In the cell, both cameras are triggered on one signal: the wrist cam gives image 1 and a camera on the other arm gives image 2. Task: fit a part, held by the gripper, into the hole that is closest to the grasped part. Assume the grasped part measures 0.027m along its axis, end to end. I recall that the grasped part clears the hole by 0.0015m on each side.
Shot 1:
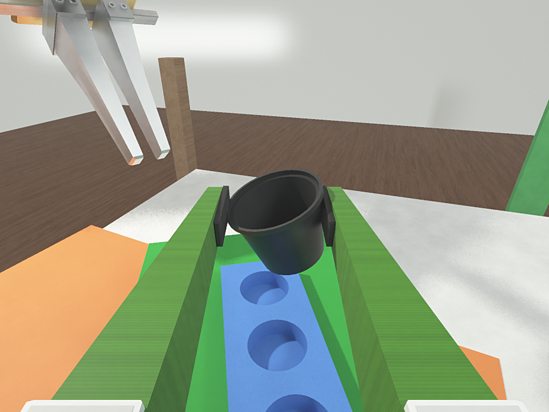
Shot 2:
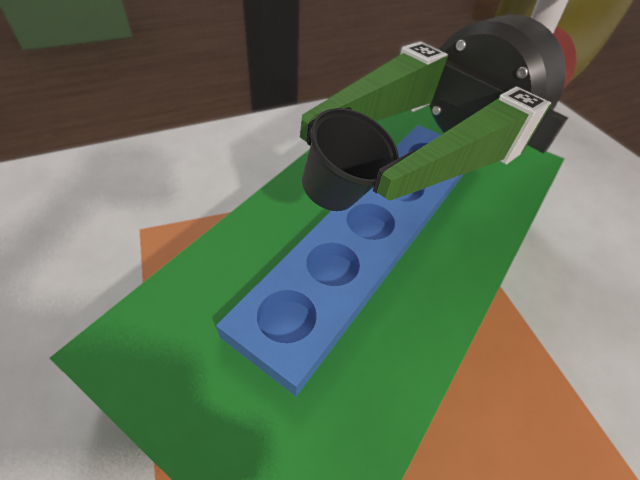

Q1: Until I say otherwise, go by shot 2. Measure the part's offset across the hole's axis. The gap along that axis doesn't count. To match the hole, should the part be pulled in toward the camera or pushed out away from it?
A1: Pulled in

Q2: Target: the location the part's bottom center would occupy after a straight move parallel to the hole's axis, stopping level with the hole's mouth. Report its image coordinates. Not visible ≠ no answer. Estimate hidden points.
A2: (322, 259)

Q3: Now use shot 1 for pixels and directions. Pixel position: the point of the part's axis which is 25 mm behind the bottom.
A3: (274, 202)

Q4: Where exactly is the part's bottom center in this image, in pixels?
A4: (292, 250)

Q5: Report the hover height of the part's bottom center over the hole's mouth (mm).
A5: 53 mm

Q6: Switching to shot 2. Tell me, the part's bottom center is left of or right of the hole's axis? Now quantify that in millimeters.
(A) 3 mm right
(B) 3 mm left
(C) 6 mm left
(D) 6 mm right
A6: C

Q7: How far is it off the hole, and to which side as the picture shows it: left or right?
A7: 6 mm to the left

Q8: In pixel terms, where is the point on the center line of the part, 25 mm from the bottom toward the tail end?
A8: (354, 147)

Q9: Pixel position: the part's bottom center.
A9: (329, 186)

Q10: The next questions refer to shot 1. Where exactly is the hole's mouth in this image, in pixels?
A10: (277, 343)

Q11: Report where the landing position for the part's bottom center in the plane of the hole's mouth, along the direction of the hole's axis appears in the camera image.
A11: (289, 339)

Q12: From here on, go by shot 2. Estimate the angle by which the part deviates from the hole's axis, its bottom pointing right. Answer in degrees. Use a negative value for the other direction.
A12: -18

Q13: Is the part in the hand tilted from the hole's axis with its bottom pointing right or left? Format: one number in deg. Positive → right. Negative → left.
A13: -18

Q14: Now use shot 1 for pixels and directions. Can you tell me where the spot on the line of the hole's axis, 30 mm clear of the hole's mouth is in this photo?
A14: (277, 296)

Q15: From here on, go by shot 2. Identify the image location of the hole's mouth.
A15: (333, 263)

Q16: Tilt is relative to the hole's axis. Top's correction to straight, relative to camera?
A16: 6° away from the camera.

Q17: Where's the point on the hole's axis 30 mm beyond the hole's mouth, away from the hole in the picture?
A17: (338, 226)

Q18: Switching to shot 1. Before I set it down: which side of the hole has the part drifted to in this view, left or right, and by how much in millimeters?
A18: Right, 6 millimeters

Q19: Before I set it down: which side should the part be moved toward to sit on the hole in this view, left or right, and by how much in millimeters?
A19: Left, 6 millimeters
